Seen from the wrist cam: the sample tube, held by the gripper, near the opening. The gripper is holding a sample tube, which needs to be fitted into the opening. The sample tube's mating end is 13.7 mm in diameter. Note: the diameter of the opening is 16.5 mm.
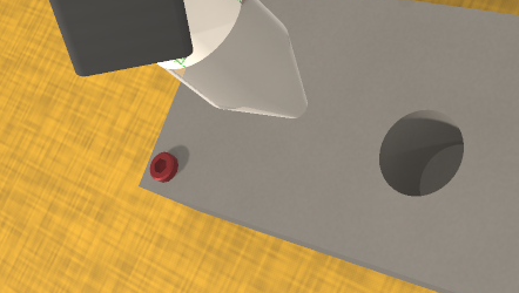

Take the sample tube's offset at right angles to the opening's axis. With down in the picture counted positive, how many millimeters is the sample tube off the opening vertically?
6.4 mm
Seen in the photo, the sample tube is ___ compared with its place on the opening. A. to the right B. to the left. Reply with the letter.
B
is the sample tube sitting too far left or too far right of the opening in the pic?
too far left
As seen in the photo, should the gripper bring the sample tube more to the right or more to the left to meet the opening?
It should bring it more to the right.
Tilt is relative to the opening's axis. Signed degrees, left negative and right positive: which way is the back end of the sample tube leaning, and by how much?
-3°
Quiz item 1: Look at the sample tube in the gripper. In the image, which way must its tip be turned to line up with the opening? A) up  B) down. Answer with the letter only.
A
